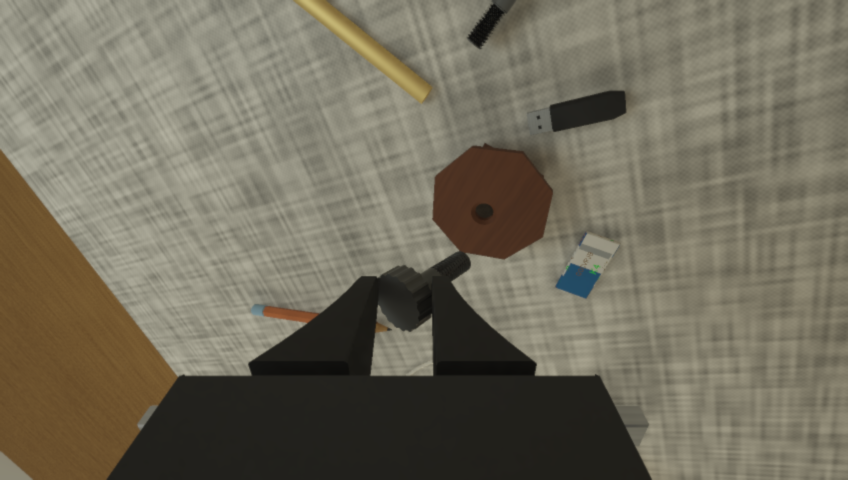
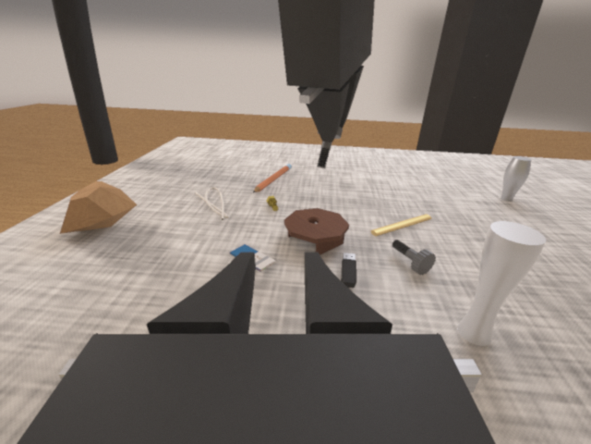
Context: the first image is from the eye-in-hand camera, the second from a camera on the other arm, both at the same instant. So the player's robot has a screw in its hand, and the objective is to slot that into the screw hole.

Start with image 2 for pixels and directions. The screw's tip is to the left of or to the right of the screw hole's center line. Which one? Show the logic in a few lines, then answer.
Leading end at (320, 167), screw hole at (313, 220)
Gap along the axis ≈ 59.4 mm
Pushed straight in, it lands at (317, 220)
Its miss has a component of 3.1 px to the right
Scale that way ≈ 0.92 px/mm
Offset = 3.1 / 0.92 = 3.4 mm
So: Right
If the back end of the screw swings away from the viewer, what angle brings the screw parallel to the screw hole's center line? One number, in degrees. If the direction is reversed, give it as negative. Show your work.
If it were straight, the screw would be seen about 72° from end-on
It's seen about 96° from end-on
Its back end leans 96 - 72 = 24° away from the viewer, so its leading end points toward the viewer
So: -24
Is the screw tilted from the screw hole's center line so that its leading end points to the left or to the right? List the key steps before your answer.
Leading end at (320, 167)
20 mm back along its center line: (325, 148)
If it were straight, that would be at (322, 147)
The difference has a component of 3.4 px to the right
At about 1.02 px/mm, that's 3.4 / 1.02 = 3.3 mm
Its back end leans asin(3.3 / 20) = 9° that way, so its leading end points to the left
So: Left
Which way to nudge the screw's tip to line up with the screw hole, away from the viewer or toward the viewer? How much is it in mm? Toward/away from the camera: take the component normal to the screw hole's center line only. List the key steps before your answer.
Image 2: leading end at (320, 167), screw hole at (313, 220)
Image 1: leading end at (462, 260), screw hole at (483, 213)
Let g be the gap along the axis, d the offset away from image 2's camera, and s the offset to the right in image 2
s ≈ 3.4 mm
In image 2 it looks 52.8 mm out along the axis: 0.88 g + 0.47 d = 52.8
In image 1 it looks -2.3 mm across the axis (right is positive): -0.85 d - 0.53 s = -2.3
Solving: g = 59.7 mm, d = 0.6 mm
So: 0.6 mm toward
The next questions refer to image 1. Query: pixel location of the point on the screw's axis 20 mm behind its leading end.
(433, 279)
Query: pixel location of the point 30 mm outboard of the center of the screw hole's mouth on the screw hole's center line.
(475, 237)
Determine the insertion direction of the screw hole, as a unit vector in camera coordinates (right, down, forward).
[0.27, -0.46, 0.84]
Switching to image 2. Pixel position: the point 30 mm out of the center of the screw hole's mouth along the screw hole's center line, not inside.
(315, 194)
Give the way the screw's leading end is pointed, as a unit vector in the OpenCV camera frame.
[-0.24, 0.97, 0.07]
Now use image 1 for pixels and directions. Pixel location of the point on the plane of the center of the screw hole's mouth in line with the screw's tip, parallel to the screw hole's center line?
(481, 208)
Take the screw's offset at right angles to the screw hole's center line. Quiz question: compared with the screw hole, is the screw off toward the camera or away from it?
Toward it
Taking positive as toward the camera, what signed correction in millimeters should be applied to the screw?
-2.5 mm
